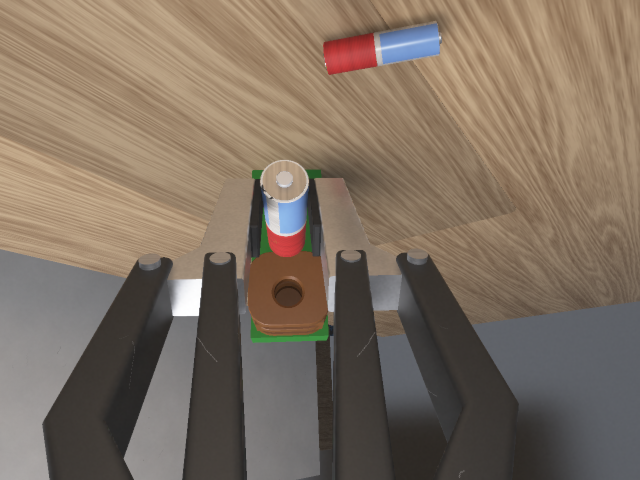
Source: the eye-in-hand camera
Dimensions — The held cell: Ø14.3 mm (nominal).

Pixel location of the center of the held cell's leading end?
[286, 240]

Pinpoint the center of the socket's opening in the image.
[288, 291]

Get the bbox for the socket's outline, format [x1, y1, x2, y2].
[274, 278, 302, 305]

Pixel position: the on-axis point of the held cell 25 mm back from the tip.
[285, 214]

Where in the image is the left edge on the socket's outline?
[274, 291]

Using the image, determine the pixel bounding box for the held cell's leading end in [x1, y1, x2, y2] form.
[268, 223, 305, 257]

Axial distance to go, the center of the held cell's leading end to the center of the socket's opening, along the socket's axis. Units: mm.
Unclear when looking along the axis: probably 63 to 91 mm. A side view would help.

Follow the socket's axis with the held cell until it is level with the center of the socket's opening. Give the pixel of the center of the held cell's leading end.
[288, 292]

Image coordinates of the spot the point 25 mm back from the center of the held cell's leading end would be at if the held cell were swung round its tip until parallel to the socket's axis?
[286, 214]

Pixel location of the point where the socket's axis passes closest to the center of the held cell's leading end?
[287, 238]

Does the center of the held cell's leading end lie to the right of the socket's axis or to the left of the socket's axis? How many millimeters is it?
0 mm

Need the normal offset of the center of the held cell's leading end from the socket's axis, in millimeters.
1
